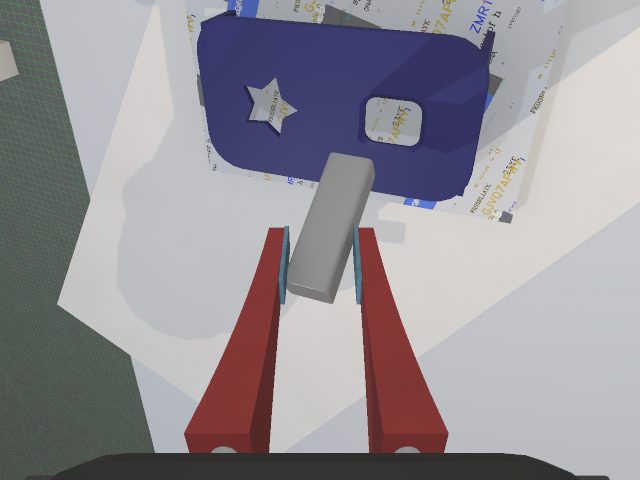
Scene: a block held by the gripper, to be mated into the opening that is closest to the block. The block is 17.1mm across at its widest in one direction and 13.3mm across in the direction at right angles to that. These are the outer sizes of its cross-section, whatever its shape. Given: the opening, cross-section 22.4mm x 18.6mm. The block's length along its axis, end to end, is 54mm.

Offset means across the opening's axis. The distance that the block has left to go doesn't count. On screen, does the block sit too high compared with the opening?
No
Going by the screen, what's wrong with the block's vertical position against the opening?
It's low
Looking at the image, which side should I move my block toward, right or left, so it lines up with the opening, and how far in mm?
Right, 10 mm
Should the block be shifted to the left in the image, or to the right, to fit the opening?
It should be shifted to the right.
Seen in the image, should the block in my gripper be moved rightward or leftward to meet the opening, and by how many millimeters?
Rightward, 10 mm
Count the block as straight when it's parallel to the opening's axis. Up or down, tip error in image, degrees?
Up 31°
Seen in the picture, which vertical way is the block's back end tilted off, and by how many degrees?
Down, 31°
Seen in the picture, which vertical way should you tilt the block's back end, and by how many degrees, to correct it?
Up, 31°
